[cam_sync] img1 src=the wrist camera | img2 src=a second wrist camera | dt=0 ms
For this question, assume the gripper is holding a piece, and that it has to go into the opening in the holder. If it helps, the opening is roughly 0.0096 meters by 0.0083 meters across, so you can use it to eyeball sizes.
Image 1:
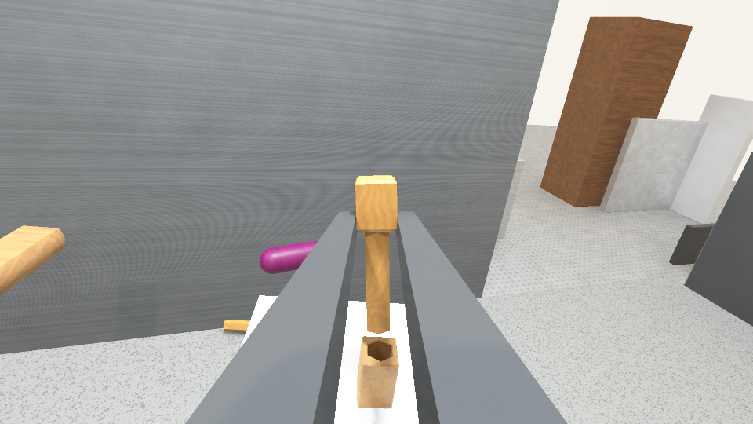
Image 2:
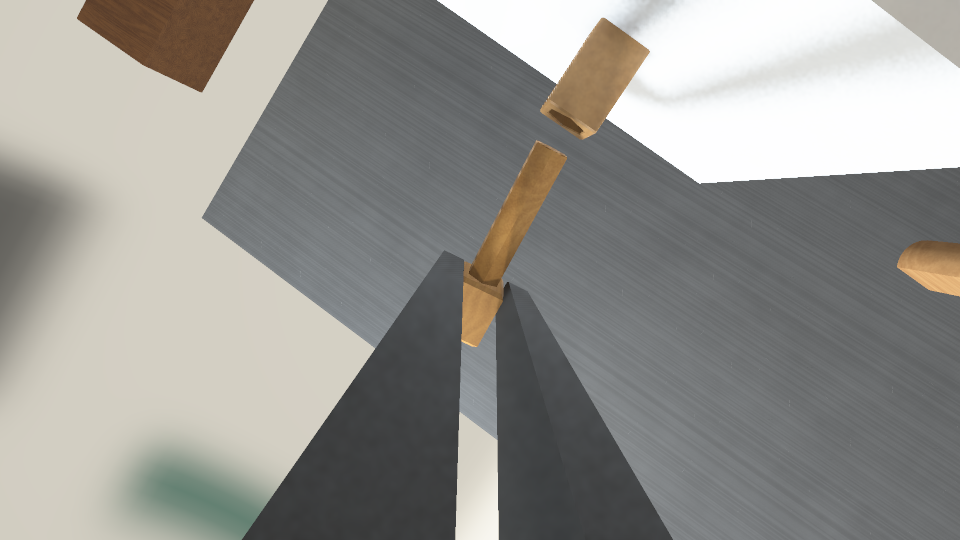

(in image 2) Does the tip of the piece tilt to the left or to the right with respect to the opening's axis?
Left

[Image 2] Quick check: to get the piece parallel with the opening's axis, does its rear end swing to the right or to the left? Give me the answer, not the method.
Left

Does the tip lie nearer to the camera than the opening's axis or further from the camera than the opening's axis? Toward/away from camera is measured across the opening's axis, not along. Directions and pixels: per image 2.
Further

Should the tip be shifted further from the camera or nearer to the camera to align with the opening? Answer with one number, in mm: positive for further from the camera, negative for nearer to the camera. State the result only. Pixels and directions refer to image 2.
-4.2

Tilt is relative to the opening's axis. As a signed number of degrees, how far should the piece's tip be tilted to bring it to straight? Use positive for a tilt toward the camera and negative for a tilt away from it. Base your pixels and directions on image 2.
-13°

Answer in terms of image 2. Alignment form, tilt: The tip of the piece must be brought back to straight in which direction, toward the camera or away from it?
The tip must be brought back 13° away from the camera.
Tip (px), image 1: (378, 328)
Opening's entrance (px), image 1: (380, 350)
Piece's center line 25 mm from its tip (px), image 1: (377, 256)
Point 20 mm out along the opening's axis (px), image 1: (387, 300)
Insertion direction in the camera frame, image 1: [-0.11, 0.91, 0.41]
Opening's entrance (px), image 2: (565, 122)
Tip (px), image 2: (551, 148)
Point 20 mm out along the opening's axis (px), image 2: (514, 200)
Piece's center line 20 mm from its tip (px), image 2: (510, 225)
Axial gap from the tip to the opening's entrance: 5.5 mm
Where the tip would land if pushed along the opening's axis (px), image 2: (565, 127)
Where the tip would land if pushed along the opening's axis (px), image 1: (376, 340)

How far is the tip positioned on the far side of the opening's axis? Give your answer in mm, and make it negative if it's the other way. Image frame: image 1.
4.0

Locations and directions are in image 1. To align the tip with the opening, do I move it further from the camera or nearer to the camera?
Nearer

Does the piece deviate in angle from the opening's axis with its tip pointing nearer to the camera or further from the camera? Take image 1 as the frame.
Nearer

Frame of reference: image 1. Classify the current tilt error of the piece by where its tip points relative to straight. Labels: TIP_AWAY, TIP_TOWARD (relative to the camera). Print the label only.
TIP_TOWARD
